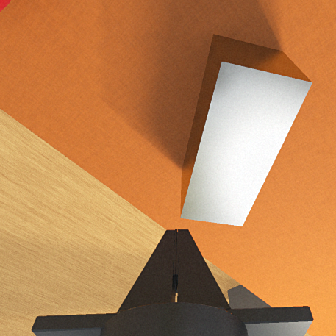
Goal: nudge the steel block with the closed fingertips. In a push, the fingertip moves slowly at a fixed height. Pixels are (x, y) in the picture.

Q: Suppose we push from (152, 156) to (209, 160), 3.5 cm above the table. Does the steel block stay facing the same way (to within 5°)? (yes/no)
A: no

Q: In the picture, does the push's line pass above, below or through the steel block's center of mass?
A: Below it

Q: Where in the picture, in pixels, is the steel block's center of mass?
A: (228, 138)

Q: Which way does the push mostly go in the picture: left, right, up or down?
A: right
